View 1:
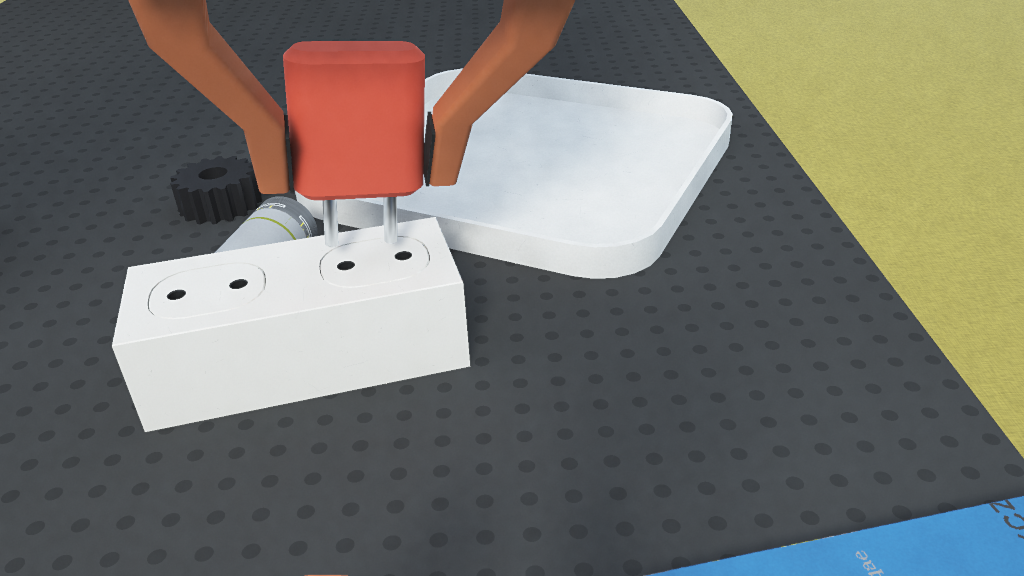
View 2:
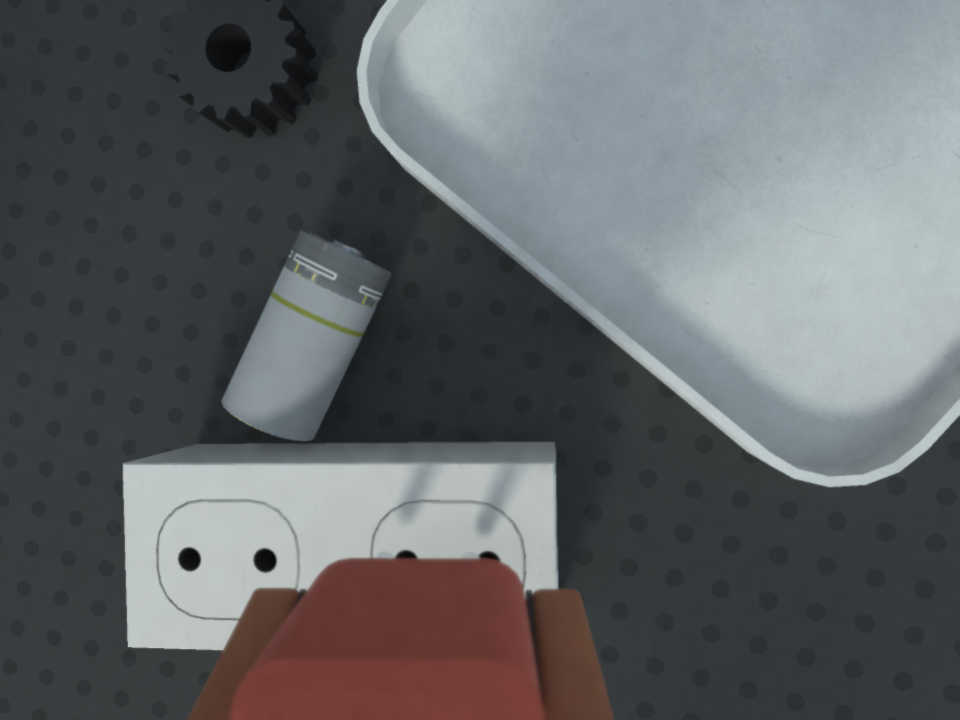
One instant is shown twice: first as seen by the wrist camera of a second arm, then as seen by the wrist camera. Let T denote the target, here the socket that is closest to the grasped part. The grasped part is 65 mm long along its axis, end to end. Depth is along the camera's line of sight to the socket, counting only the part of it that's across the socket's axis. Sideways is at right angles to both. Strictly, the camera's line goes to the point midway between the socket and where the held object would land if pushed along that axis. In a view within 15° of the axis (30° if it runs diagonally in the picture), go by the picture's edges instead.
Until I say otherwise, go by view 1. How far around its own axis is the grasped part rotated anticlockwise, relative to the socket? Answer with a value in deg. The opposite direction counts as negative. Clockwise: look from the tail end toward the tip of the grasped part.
-1
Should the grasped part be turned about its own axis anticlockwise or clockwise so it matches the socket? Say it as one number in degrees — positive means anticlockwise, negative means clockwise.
1
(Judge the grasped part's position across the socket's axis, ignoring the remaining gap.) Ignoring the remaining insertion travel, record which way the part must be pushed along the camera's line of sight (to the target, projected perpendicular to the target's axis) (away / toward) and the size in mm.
Toward, 2 mm
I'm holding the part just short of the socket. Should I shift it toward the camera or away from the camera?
I should shift it toward the camera.
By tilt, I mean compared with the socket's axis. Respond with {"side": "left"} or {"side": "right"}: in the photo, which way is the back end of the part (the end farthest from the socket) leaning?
{"side": "right"}
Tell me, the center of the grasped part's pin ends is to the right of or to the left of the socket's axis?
Left
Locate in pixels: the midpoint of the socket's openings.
[374, 260]
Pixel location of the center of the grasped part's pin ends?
[361, 243]
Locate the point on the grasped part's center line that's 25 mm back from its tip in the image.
[359, 173]
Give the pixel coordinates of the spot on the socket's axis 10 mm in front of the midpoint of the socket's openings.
[370, 234]
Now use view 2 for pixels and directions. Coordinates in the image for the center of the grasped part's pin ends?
[427, 560]
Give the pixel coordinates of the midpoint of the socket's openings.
[447, 563]
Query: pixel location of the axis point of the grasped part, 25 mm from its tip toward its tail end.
[416, 604]
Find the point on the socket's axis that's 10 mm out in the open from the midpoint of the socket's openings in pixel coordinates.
[439, 577]
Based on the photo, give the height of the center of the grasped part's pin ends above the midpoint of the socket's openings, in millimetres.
6 mm
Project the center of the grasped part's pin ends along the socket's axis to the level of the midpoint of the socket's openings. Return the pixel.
[432, 552]
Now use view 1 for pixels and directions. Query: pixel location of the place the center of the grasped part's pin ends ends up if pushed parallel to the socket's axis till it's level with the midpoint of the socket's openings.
[364, 258]
